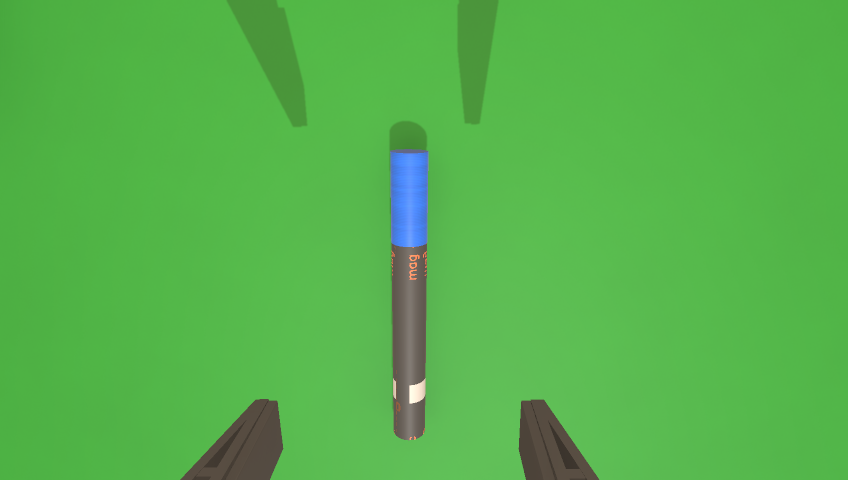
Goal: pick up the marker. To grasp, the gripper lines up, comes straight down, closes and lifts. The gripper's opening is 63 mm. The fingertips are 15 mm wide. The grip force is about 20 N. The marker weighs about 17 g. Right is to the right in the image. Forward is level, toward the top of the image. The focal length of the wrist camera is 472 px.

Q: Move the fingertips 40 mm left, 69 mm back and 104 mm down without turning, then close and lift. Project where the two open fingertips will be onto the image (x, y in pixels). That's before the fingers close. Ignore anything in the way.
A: [277, 402] and [398, 402]

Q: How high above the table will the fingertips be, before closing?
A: 2 mm

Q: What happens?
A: A finger hits the marker on the way in.

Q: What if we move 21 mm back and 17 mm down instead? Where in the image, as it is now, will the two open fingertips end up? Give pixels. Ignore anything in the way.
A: [302, 444] and [505, 445]

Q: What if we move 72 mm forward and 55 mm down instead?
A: [313, 130] and [503, 128]

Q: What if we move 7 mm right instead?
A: [306, 424] and [545, 425]

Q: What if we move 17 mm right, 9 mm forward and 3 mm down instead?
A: [345, 388] and [585, 388]
